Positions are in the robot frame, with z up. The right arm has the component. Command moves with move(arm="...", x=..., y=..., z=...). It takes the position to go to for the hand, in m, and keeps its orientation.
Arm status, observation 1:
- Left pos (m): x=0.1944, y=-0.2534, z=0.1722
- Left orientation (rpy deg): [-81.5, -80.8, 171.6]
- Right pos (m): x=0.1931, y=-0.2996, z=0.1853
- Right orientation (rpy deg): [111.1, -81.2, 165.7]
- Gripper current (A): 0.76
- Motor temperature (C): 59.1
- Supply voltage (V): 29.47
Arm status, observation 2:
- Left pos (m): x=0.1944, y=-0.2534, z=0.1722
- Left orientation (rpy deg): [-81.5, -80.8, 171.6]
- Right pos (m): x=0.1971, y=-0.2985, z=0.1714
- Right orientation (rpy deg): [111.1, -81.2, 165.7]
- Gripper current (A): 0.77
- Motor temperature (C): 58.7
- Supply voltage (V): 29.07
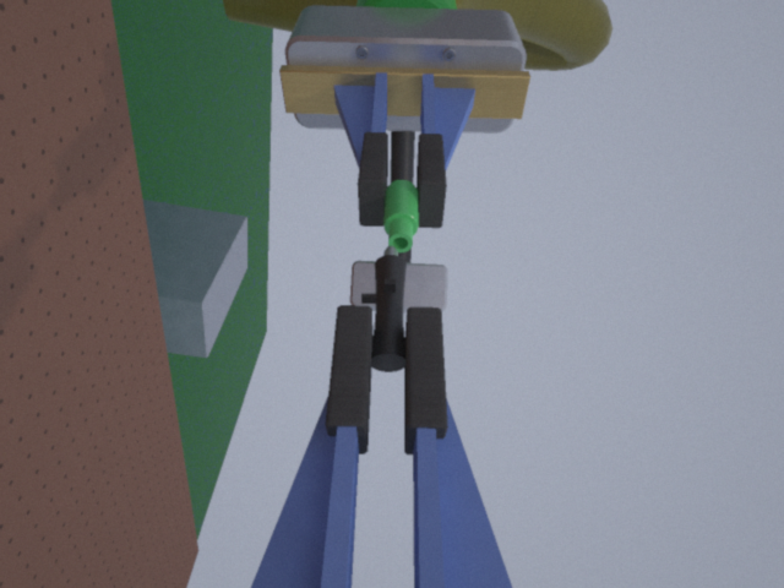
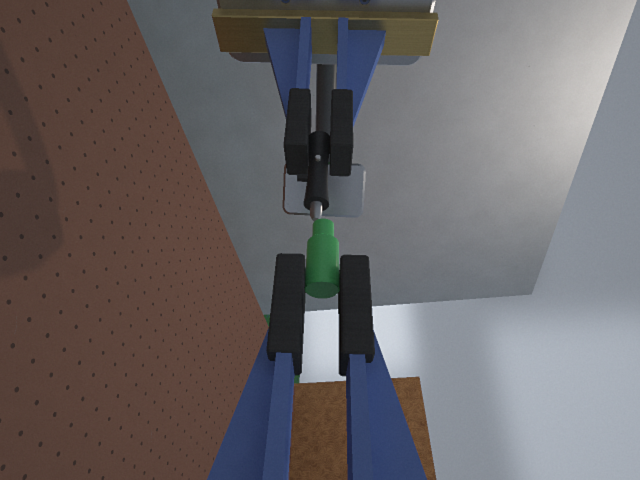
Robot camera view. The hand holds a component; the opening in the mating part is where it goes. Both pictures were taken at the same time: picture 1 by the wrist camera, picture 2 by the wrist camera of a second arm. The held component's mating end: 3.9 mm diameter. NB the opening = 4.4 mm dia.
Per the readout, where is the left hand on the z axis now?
0.1722 m
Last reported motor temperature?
58.7 C
